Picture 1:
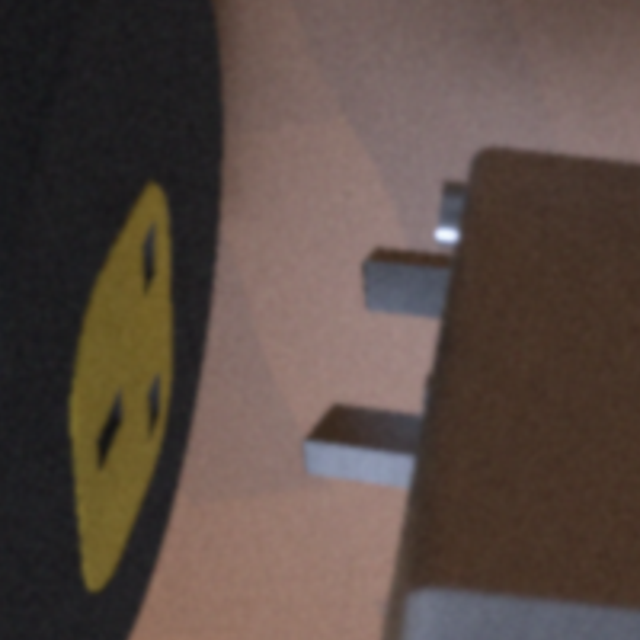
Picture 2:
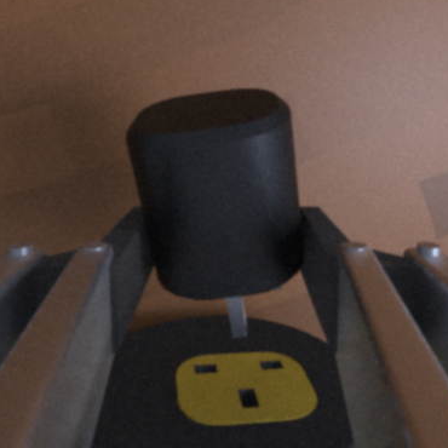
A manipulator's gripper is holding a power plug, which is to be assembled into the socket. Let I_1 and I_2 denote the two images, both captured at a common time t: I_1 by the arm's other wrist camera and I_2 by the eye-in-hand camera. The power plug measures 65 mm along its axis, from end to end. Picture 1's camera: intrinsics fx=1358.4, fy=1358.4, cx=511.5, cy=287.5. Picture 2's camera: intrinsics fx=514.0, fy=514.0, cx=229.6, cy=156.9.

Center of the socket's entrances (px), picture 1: (129, 385)
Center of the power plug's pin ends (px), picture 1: (343, 402)
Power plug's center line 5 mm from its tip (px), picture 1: (385, 407)
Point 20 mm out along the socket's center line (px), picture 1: (305, 408)
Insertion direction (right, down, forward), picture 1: [-0.99, -0.13, -0.03]
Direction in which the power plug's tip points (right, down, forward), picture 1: [-0.96, -0.10, 0.26]
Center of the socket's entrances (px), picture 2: (243, 383)
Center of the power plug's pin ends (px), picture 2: (238, 311)
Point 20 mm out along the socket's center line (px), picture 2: (245, 323)
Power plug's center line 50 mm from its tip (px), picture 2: (215, 161)
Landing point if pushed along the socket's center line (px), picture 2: (236, 385)
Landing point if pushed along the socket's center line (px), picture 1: (126, 374)
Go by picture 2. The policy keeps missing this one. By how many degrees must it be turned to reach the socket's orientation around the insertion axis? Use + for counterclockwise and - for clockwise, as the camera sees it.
9°
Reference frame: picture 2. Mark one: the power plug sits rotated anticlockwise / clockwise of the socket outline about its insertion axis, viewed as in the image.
clockwise
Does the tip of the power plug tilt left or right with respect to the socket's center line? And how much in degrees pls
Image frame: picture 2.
Right, 9°
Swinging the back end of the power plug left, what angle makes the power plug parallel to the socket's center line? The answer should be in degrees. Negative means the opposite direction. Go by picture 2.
-9
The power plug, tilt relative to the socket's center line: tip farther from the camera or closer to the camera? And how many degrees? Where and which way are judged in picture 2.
Farther, 15°
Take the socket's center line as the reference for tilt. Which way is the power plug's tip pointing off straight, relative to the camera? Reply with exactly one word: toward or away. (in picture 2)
away
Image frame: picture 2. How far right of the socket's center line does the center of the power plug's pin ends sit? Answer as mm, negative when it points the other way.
-2.2
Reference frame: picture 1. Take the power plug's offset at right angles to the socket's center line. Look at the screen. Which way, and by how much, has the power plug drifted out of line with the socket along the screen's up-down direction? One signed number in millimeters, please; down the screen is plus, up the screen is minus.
-1.3 mm
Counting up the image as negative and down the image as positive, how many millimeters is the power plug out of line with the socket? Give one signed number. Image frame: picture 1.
-1.3 mm
